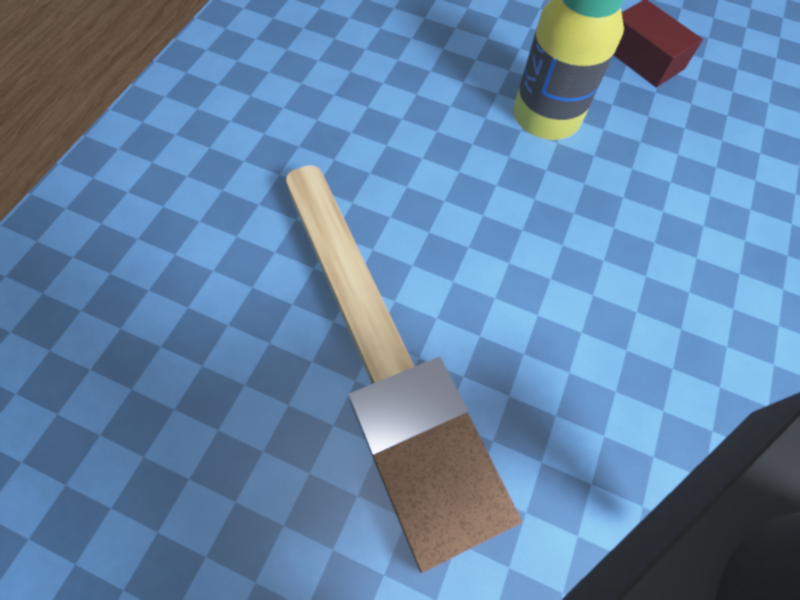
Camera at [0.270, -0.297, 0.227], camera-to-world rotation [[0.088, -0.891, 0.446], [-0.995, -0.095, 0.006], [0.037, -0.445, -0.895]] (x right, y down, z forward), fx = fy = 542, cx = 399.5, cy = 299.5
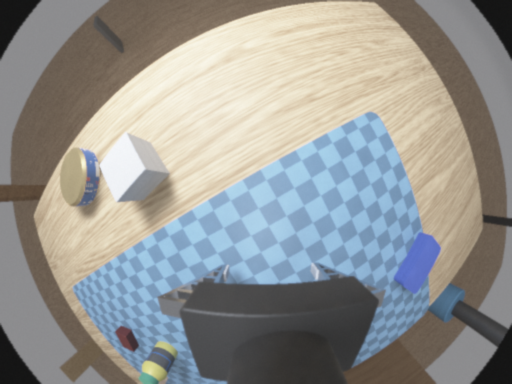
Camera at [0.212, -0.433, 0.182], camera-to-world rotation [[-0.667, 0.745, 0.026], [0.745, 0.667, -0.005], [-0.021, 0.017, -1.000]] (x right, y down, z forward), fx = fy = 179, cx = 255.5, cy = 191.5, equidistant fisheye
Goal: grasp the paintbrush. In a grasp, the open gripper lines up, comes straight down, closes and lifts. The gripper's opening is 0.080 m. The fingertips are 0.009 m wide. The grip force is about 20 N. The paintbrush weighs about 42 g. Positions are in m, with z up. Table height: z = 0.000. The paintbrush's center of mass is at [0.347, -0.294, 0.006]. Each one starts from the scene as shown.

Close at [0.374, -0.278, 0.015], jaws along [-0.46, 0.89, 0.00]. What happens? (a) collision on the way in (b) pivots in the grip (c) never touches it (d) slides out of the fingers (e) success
c

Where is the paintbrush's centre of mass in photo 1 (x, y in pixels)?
[389, 368]

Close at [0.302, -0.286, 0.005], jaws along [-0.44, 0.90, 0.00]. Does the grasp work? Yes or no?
No

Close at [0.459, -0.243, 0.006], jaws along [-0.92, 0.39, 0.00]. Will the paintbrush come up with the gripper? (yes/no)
no

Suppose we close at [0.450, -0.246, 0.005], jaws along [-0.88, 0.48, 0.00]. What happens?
A finger catches its edge, and pushes it aside.

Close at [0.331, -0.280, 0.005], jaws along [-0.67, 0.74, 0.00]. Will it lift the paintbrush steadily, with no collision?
Yes.

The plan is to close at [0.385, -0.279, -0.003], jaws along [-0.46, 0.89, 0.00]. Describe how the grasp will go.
A finger hits the table on the way in.

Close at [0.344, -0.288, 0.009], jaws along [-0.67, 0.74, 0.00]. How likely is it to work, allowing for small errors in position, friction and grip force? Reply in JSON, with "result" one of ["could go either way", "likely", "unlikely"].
{"result": "could go either way"}
